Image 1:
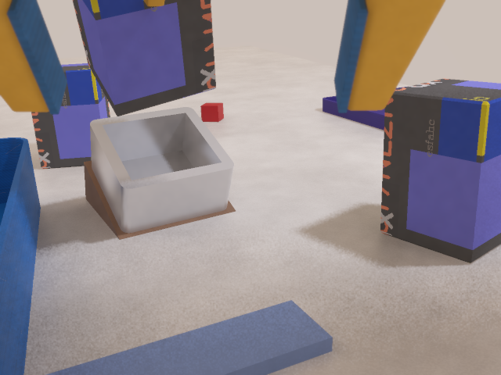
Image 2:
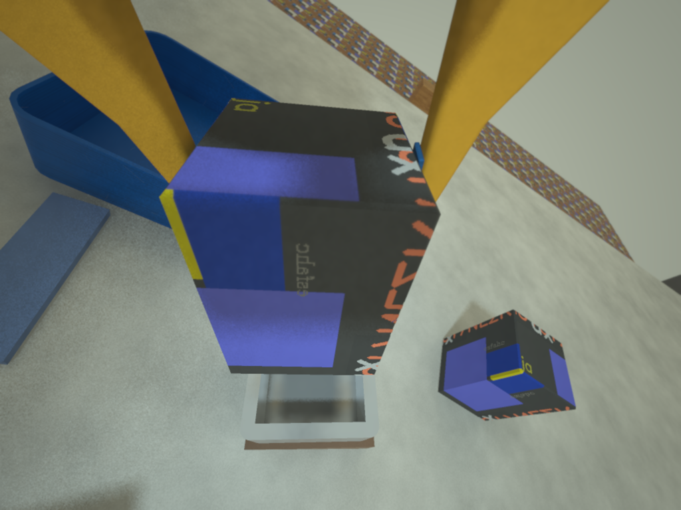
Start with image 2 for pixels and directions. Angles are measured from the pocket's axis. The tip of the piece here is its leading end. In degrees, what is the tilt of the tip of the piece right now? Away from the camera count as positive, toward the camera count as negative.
-10°
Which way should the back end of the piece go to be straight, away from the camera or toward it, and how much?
Toward the camera, 10 degrees.
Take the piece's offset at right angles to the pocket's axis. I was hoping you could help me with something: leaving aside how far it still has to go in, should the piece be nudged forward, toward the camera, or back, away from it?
forward
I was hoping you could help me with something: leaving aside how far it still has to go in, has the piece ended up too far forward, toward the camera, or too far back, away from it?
back
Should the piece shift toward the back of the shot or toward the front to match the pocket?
Toward the front
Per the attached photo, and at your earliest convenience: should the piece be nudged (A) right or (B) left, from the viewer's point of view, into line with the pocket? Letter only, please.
A
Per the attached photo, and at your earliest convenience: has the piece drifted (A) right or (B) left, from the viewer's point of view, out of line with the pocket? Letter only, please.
B
